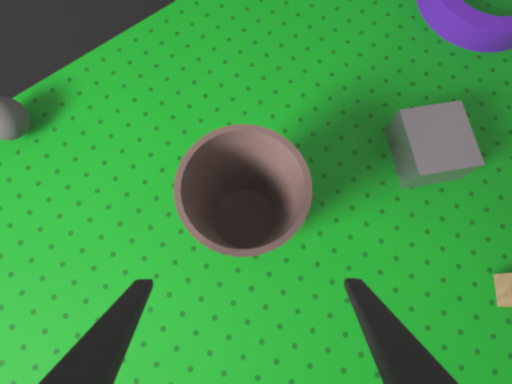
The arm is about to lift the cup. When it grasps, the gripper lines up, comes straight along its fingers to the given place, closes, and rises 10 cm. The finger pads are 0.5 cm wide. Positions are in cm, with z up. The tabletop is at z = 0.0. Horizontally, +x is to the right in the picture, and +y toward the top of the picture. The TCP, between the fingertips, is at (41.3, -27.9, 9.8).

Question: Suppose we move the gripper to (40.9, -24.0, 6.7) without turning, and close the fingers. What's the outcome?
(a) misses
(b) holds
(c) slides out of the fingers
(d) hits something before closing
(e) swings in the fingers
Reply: b
